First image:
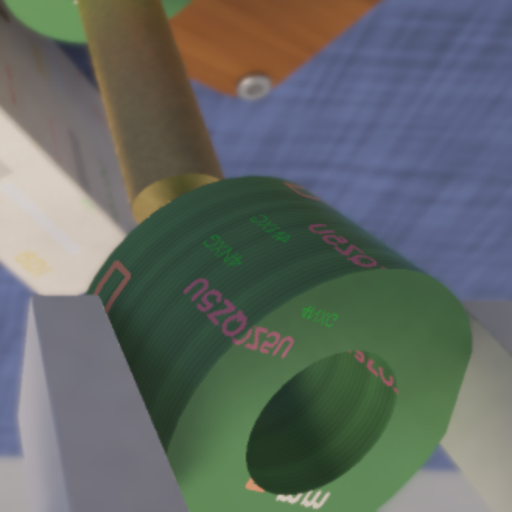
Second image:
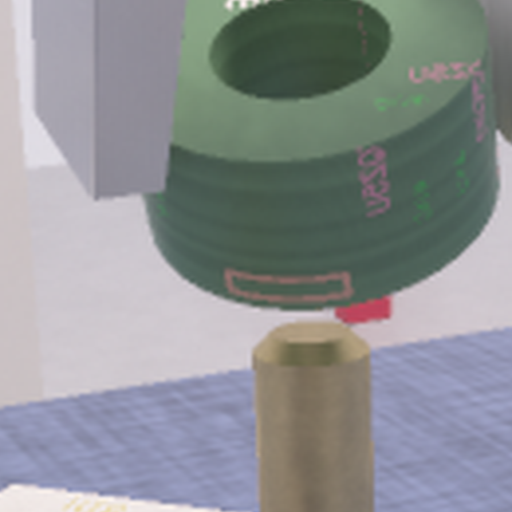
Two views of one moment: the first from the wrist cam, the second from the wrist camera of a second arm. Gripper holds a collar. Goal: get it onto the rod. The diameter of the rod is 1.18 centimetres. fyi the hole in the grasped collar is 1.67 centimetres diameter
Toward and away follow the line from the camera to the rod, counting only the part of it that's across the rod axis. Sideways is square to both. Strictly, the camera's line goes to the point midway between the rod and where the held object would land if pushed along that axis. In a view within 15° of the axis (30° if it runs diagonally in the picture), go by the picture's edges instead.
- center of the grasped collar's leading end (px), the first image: (208, 312)
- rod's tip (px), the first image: (184, 217)
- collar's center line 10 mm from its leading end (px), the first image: (269, 372)
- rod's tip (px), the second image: (310, 331)
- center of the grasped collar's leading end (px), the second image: (323, 194)
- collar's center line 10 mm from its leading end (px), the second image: (310, 110)
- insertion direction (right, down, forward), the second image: [0.03, 0.95, 0.32]
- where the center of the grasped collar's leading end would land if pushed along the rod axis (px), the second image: (328, 332)
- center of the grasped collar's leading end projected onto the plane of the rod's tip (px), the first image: (177, 210)
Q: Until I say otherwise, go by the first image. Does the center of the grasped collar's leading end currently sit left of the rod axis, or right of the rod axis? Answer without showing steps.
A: left
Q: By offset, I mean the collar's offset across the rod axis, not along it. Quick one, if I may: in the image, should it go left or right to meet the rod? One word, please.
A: right
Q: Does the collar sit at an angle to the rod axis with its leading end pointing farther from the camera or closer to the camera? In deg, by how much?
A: 13 deg farther
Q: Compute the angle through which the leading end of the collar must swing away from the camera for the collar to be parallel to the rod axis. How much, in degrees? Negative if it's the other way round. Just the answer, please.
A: -13
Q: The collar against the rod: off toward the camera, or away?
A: toward the camera
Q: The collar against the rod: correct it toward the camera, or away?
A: away
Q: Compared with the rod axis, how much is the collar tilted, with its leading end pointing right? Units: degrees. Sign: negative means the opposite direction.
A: -24
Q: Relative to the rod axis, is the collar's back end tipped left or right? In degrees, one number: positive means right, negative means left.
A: +24
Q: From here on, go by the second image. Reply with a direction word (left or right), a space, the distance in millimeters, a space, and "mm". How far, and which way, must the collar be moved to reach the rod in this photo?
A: left 2 mm
